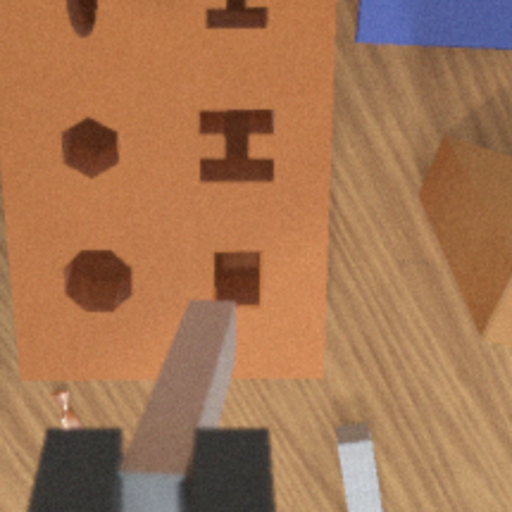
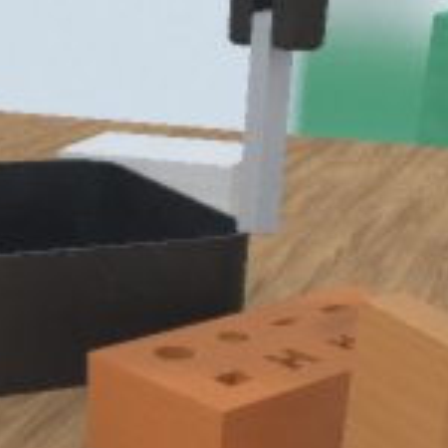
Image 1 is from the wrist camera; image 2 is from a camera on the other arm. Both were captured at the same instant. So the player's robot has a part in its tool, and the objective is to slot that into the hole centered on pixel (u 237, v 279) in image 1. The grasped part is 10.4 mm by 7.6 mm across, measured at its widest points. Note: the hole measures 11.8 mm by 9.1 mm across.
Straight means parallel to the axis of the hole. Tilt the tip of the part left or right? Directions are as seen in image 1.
Left
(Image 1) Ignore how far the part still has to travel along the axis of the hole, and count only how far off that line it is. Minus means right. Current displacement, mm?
5 mm
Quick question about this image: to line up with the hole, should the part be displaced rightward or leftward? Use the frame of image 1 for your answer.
It should be displaced rightward.
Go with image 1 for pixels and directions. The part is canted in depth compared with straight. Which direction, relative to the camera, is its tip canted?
Away from the camera
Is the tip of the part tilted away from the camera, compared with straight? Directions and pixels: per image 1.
Yes
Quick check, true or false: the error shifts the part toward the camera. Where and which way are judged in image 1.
True
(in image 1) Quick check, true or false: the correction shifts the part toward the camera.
False
